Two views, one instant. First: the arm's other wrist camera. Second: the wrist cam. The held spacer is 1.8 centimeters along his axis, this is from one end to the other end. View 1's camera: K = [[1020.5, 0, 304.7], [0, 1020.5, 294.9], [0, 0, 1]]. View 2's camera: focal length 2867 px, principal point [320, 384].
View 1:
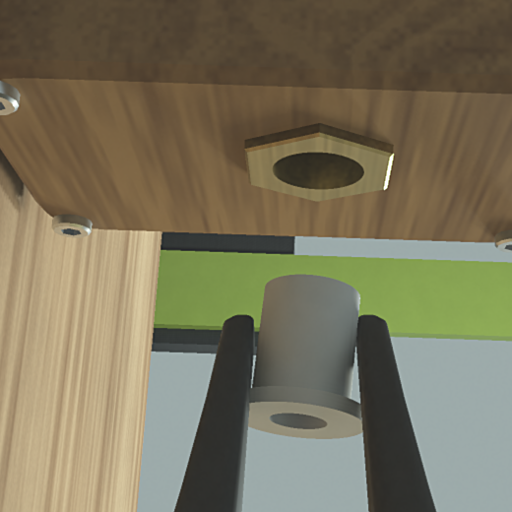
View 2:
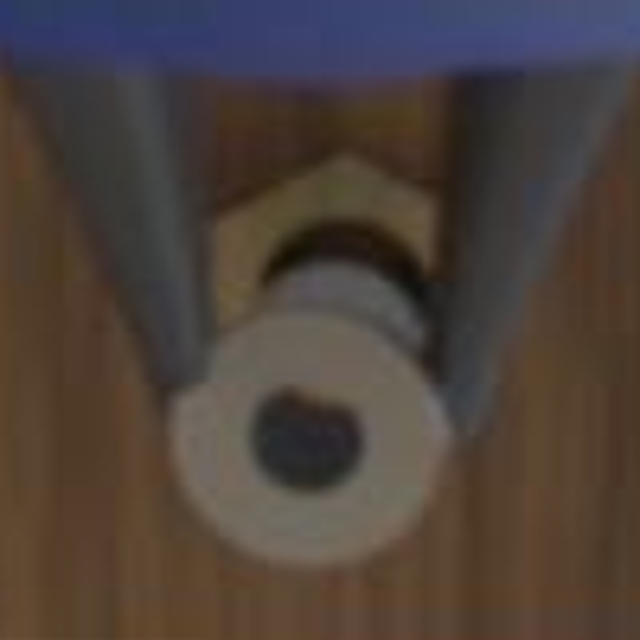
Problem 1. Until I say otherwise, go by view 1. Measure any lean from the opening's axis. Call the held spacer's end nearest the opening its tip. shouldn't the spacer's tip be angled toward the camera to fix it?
yes
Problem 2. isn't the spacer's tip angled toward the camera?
no
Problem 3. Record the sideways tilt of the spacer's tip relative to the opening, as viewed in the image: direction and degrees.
Right, 4°
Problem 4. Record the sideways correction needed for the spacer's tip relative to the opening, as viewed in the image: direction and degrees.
Left, 4°
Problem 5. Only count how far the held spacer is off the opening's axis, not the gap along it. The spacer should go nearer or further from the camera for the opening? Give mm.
Further, 4 mm.
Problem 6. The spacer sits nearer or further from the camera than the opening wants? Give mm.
Nearer, 4 mm.
